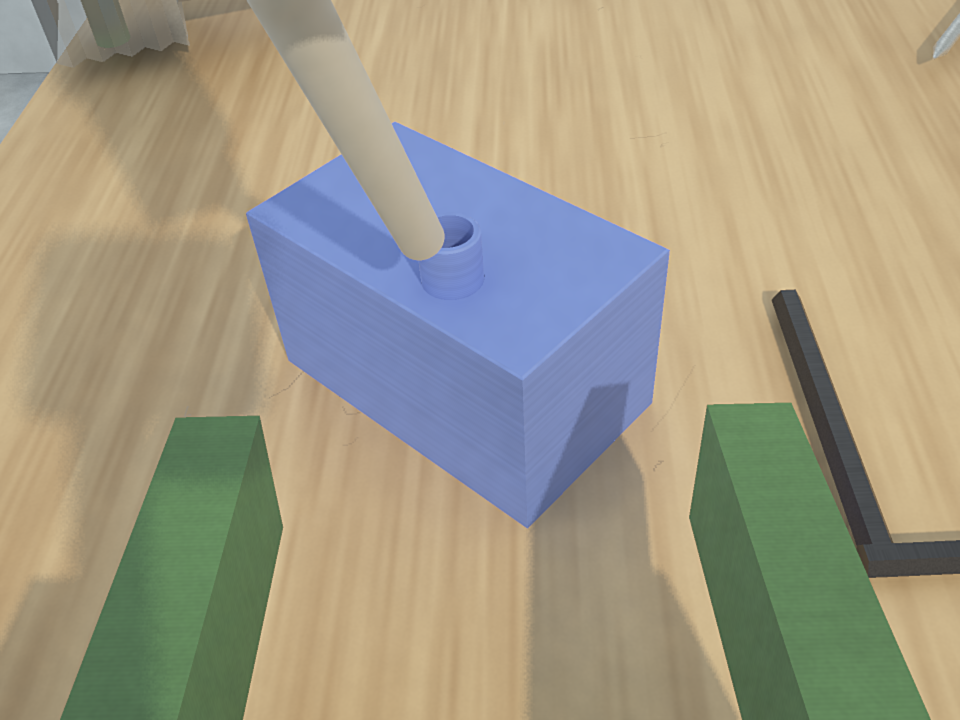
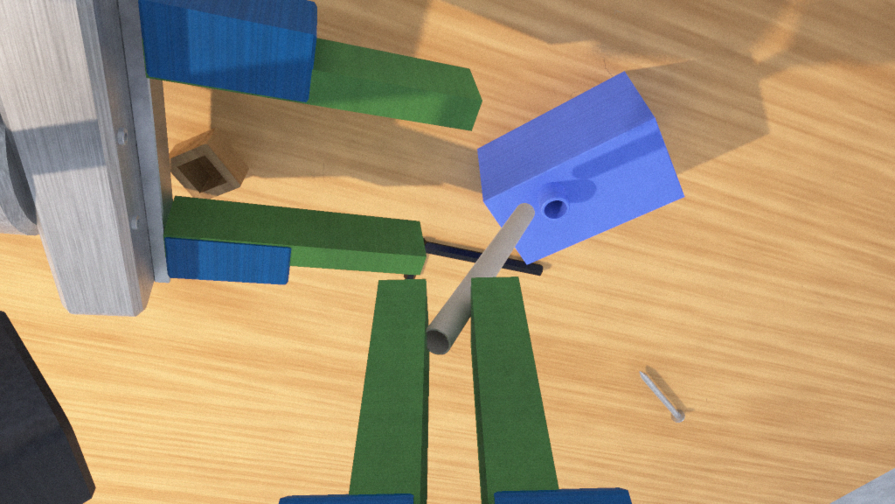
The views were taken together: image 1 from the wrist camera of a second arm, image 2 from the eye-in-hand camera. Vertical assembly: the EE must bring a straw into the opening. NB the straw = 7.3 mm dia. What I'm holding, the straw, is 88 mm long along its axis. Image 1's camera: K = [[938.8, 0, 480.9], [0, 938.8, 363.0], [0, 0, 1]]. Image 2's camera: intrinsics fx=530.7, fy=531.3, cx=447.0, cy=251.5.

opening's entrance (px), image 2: [555, 209]
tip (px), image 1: [421, 238]
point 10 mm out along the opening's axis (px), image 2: [559, 225]
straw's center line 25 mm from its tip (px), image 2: [507, 238]
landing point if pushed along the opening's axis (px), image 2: [521, 194]

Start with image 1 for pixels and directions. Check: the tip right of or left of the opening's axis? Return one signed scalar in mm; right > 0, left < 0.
-4.5
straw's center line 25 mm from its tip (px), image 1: [375, 156]
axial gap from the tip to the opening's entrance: 11.1 mm

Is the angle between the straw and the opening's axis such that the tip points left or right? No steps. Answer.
right
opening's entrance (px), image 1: [447, 231]

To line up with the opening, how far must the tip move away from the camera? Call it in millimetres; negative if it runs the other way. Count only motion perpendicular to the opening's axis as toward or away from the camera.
15.4

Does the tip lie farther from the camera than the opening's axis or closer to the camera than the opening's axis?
closer
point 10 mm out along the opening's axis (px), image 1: [443, 183]
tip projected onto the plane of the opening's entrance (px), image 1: [428, 292]
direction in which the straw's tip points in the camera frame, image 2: [0.36, -0.41, 0.84]

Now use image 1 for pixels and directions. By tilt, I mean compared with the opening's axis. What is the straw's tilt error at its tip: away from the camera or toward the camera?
The tip is off by 25° away from the camera.

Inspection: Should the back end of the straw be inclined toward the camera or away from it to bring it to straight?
The back end should be inclined 25° away from the camera.
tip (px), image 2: [525, 212]

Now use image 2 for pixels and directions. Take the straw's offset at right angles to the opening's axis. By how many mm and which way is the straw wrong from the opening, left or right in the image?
11.4 mm left

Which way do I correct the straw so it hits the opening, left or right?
right
